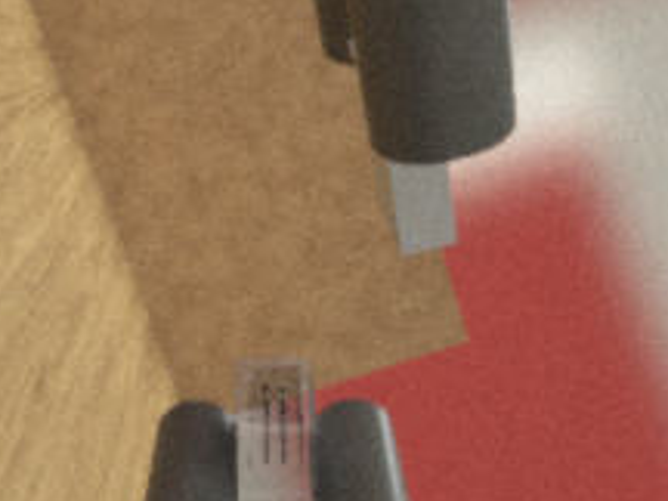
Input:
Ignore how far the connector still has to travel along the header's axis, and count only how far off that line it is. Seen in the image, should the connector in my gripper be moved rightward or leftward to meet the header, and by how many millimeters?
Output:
Leftward, 19.7 mm
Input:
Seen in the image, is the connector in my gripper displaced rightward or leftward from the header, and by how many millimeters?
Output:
Rightward, 19.7 mm
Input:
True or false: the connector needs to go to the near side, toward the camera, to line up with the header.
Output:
True
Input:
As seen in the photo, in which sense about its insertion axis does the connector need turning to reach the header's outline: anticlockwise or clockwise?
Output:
clockwise
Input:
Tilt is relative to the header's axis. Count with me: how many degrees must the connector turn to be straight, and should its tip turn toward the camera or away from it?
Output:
5 degrees, toward the camera.
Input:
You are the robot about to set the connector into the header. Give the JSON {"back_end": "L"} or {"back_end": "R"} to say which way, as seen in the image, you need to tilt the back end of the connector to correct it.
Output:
{"back_end": "R"}
